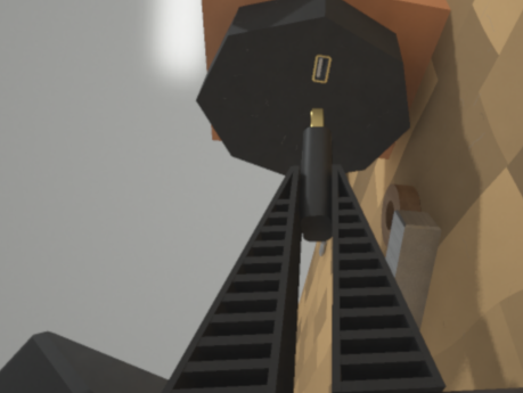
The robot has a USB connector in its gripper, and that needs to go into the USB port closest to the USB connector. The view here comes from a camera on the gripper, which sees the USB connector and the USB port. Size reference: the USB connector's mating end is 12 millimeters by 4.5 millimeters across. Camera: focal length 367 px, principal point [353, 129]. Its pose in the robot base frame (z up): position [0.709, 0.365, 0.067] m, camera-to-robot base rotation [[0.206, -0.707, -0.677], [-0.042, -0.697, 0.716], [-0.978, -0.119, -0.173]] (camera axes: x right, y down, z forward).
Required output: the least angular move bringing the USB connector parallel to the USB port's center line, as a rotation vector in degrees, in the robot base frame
[0, 0, -3]
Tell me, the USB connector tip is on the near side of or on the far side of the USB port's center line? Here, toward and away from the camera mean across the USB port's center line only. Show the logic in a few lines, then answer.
Tip at [318, 120], USB port at [321, 69]
Gap along the axis ≈ 27.4 mm
Pushed straight in, it lands at [320, 78]
Its miss has a component of 9.5 px to the far side
Scale that way ≈ 1.86 px/mm
Offset = 9.5 / 1.86 = 5.1 mm
=> Far side
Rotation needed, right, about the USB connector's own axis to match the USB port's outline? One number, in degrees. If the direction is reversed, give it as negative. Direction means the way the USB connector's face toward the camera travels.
12
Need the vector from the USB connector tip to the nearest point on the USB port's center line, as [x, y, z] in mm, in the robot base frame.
[5.1, 0.0, 0.1]
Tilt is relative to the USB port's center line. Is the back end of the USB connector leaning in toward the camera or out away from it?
toward
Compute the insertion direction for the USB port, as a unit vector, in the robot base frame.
[0.00, 1.00, 0.00]
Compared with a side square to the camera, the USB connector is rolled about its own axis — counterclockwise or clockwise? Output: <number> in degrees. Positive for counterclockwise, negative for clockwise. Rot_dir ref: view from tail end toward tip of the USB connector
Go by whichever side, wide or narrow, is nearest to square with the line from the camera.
4
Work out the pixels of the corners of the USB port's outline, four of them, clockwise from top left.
[317, 56], [329, 58], [324, 81], [314, 79]
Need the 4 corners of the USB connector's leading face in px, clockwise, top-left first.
[311, 108], [323, 108], [324, 131], [313, 132]
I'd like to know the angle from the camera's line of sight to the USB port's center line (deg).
35
